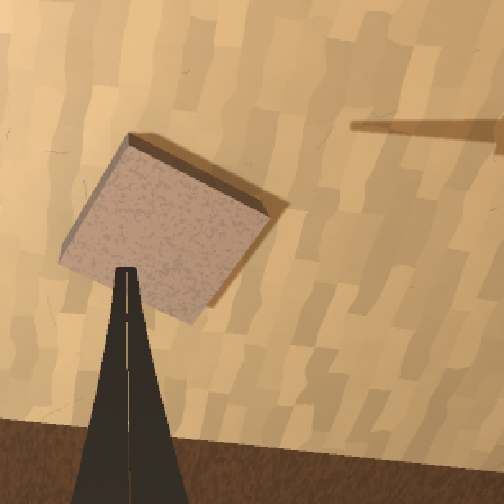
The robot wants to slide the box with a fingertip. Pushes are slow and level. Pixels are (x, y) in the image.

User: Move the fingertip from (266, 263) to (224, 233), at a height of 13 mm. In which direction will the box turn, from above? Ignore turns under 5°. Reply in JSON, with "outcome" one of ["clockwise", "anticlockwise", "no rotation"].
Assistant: {"outcome": "anticlockwise"}
